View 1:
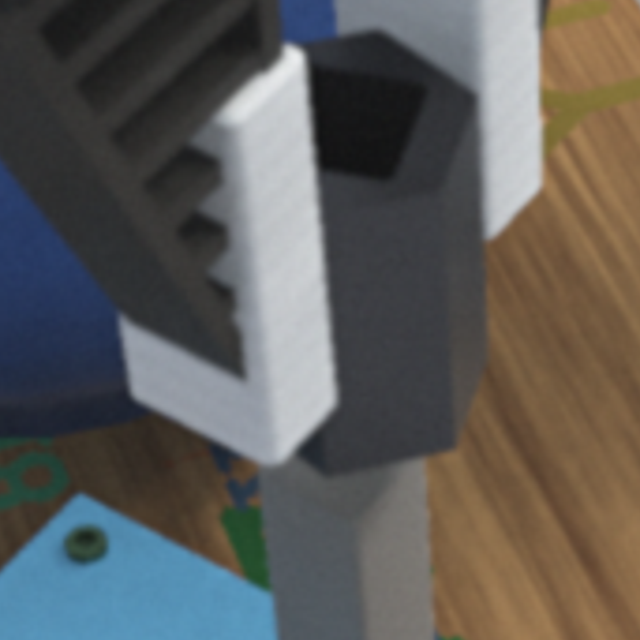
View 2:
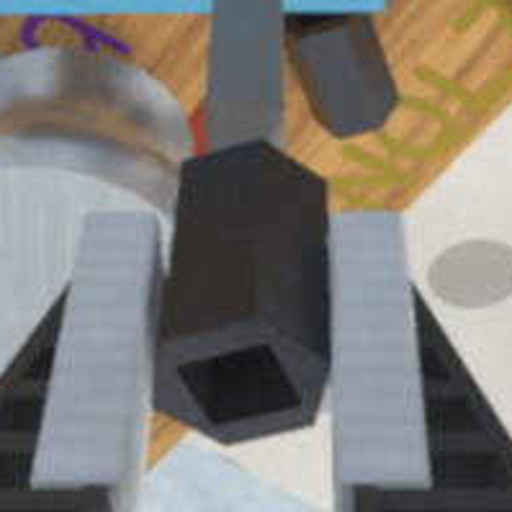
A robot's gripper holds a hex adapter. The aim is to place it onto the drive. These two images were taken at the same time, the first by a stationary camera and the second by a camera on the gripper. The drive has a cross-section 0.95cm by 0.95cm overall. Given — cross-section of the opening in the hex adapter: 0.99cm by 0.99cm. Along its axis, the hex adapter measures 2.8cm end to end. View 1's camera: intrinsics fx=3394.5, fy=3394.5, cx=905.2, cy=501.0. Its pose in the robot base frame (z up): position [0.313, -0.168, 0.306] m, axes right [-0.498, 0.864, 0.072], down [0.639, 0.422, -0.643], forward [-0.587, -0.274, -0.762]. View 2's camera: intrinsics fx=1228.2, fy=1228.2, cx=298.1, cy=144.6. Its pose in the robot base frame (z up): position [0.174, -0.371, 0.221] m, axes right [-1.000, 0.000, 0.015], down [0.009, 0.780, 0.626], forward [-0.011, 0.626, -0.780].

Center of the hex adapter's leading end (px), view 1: [364, 385]
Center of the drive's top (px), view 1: [341, 458]
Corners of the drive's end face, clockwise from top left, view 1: [327, 394], [427, 445], [355, 523], [253, 471]
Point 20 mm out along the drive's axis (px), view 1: [326, 278]
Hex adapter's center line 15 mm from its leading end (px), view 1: [352, 246]
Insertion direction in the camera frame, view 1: [-0.07, 0.64, 0.76]
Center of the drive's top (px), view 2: [244, 134]
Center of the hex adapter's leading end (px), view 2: [248, 200]
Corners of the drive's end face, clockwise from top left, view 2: [203, 103], [284, 102], [284, 164], [207, 165]
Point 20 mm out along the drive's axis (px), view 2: [241, 249]
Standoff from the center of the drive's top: 9.4 mm
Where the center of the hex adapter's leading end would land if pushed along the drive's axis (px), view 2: [249, 149]
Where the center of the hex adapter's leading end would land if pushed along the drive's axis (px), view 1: [370, 466]
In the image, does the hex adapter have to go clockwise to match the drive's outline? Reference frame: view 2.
Yes.
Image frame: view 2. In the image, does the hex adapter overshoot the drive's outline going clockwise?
No.
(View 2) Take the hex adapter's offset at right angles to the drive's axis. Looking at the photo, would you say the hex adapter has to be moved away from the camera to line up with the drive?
No
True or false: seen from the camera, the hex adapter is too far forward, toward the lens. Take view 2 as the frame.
False
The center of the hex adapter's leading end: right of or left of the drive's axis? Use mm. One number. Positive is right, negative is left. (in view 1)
2.1
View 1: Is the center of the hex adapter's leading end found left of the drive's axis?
No
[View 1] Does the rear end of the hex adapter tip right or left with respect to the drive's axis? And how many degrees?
0°
